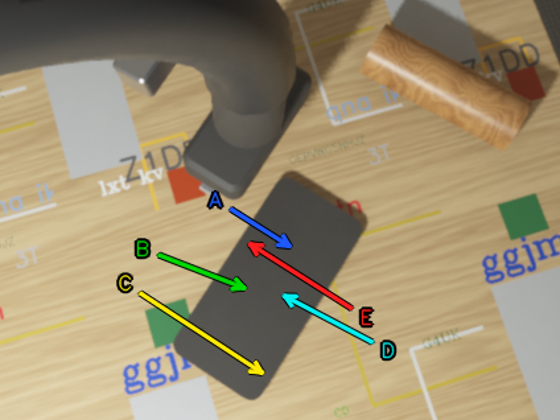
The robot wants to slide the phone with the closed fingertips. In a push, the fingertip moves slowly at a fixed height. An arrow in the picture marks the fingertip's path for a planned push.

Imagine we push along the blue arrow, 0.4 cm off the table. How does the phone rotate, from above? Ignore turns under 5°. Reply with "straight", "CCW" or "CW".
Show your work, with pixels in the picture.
The push goes from (231, 209) to (289, 246).
In the picture, it goes mostly right.
The center of mass is at (269, 286).
The push's line passes above the center of mass.
Pushing right, above the center of mass, turns it clockwise.
Answer: CW
